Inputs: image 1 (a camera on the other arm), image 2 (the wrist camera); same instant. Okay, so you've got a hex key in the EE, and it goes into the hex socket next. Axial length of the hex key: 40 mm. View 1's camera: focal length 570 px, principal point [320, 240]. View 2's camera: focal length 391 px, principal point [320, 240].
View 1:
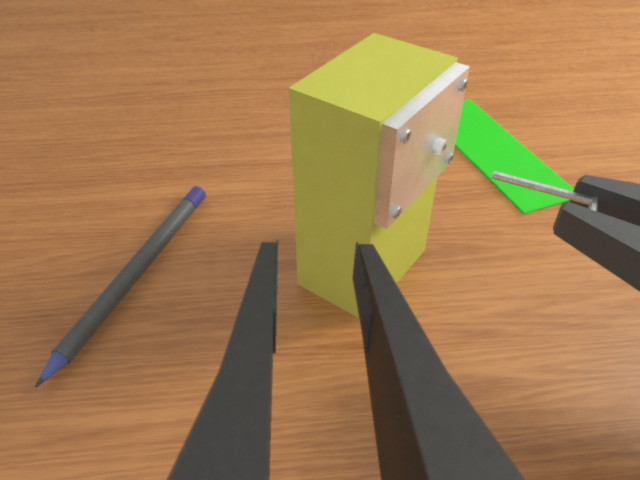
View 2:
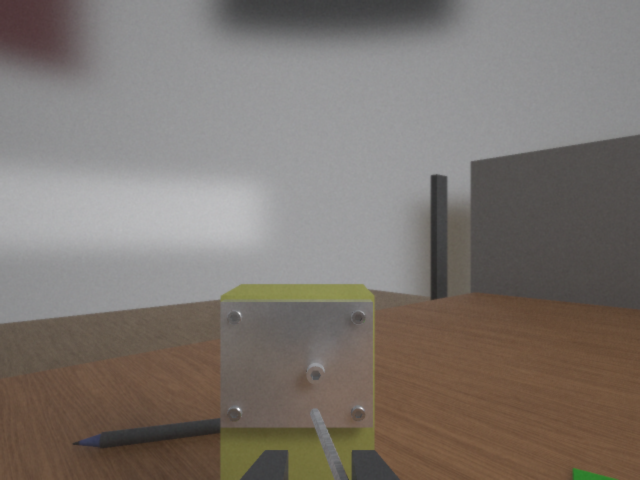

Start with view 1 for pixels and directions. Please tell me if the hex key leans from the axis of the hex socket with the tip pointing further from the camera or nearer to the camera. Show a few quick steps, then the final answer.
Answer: If it were straight, the hex key would be seen about 77° from end-on
It's seen about 87° from end-on
Its tail end leans 87 - 77 = 10° further from the camera, so its tip points nearer to the camera
So: Nearer

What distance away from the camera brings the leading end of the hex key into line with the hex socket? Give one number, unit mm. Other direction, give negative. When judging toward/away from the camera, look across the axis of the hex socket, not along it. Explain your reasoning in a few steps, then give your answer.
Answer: View 1: tip at [492, 174], hex socket at [444, 148]
View 2: tip at [314, 412], hex socket at [315, 375]
Let g be the gap along the axis, d the offset away from view 1's camera, and s the offset downward in view 1
s ≈ 3.1 mm
In view 1 it looks 21.5 mm out along the axis: 0.95 g + 0.31 d = 21.5
In view 2 it looks 0.1 mm across the axis (right is positive): 0.83 d - 0.56 s = 0.1
Solving: g = 21.9 mm, d = 2.2 mm
So: -2.2

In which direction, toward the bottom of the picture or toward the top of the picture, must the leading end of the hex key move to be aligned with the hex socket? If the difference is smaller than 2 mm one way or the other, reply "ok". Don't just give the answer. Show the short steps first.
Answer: Tip at [492, 174], hex socket at [444, 148]
Gap along the axis ≈ 21.8 mm
Pushed straight in, it lands at [442, 156]
Its miss has a component of 7.9 px toward the bottom of the picture
Scale that way ≈ 2.5 px/mm
Offset = 7.9 / 2.5 = 3.2 mm
So: Up

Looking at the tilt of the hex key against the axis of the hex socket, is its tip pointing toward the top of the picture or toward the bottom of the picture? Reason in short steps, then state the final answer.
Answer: Tip at [492, 174]
30 mm back along its center line: [571, 195]
If it were straight, that would be at [567, 203]
The difference has a component of 8.3 px toward the top of the picture
At about 2.73 px/mm, that's 8.3 / 2.73 = 3.0 mm
Its tail end leans asin(3.0 / 30) = 6° that way, so its tip points toward the bottom of the picture
So: Down

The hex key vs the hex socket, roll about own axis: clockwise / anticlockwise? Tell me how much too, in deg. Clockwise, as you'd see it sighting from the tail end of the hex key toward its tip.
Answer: 0°
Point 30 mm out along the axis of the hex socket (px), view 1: [514, 174]
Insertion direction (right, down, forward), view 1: [-0.81, -0.40, 0.43]
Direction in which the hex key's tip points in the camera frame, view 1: [-0.91, -0.30, 0.30]
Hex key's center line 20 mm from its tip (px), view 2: [328, 447]
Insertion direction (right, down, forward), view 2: [0.00, 0.00, 1.00]
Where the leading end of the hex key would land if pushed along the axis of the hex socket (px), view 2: [315, 386]
